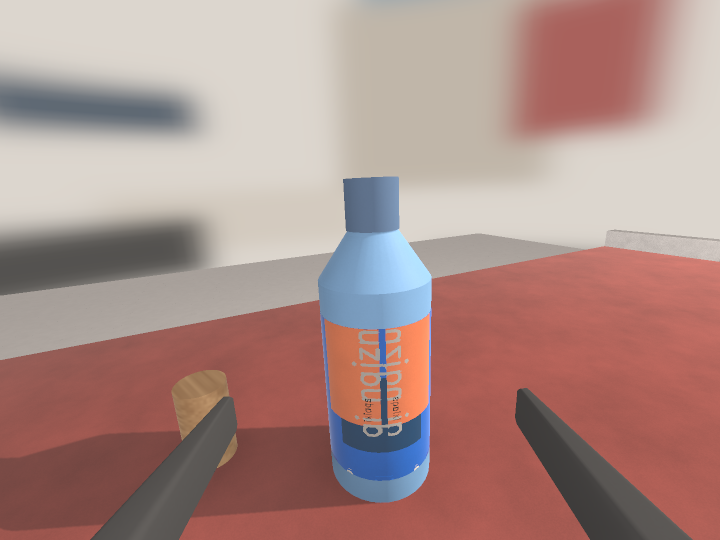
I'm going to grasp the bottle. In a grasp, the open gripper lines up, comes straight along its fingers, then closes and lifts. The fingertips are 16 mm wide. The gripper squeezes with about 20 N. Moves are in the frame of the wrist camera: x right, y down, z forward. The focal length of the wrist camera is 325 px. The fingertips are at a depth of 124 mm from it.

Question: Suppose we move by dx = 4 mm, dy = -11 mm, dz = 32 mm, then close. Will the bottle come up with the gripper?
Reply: No.
